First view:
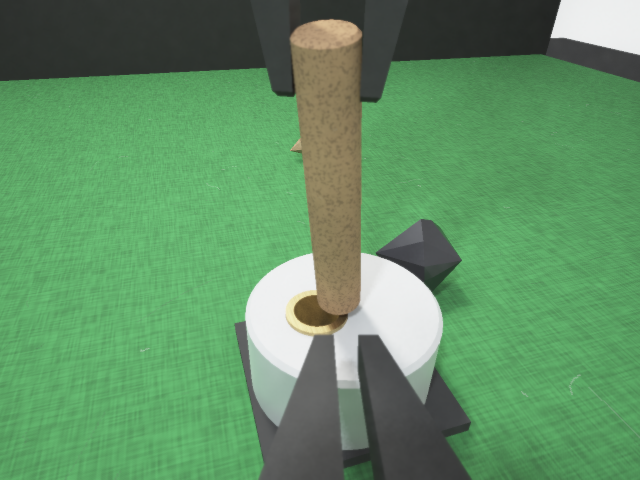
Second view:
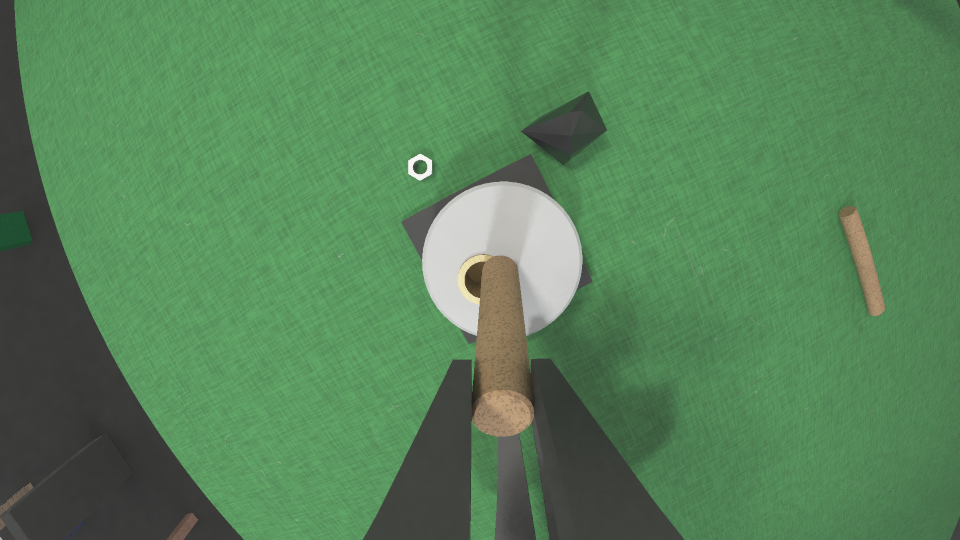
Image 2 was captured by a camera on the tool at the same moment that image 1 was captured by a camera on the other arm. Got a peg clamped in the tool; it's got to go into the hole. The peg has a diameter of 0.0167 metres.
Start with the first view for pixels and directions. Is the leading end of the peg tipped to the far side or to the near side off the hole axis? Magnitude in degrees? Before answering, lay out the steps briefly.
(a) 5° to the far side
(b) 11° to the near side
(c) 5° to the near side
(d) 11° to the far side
Leading end at (338, 298)
50 mm back along its center line: (333, 197)
If it were straight, that would be at (345, 181)
The difference has a component of 13.4 px to the near side
At about 1.45 px/mm, that's 13.4 / 1.45 = 9.2 mm
Its rear end leans asin(9.2 / 50) = 11° that way, so its leading end points to the far side
Final answer: d
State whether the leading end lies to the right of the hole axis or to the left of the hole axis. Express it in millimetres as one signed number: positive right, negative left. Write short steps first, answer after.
Leading end at (338, 298), hole at (316, 310)
Gap along the axis ≈ 2.9 mm
Pushed straight in, it lands at (338, 304)
Its miss has a component of 21.6 px right
Scale that way ≈ 2.59 px/mm
Offset = 21.6 / 2.59 = 8.3 mm
Final answer: 8.3
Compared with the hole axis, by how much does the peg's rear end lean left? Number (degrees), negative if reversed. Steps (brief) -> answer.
Leading end at (338, 298)
50 mm back along its center line: (333, 197)
If it were straight, that would be at (345, 181)
The difference has a component of 11.4 px left
At about 3.18 px/mm, that's 11.4 / 3.18 = 3.6 mm
Its rear end leans asin(3.6 / 50) = 4° that way, so its leading end points right
Final answer: 4
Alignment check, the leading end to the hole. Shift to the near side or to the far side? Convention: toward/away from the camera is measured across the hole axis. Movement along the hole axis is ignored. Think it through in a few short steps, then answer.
The first view: leading end at (338, 298), hole at (316, 310)
The second view: leading end at (500, 271), hole at (483, 280)
Let g be the gap along the axis, d the offset away from the first view's camera, and s the offset to the right in the first view
s ≈ 8.3 mm
In the first view it looks 4.4 mm out along the axis: 0.74 g + 0.68 d - 0.02 s = 4.4
In the second view it looks -3.3 mm out along the axis: 0.22 g - 0.97 d - 0.05 s = -3.3
Solving: g = 2.8 mm, d = 3.6 mm
Final answer: near side
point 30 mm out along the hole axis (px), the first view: (318, 245)
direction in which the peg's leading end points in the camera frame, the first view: [0.06, 0.72, 0.69]
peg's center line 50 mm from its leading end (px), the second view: (501, 325)
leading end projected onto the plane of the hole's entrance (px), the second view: (499, 270)
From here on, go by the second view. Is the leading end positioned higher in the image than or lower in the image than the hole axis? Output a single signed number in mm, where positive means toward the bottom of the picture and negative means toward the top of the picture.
-4.7
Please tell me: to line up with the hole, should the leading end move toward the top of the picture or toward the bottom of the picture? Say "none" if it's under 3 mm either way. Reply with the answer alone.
down
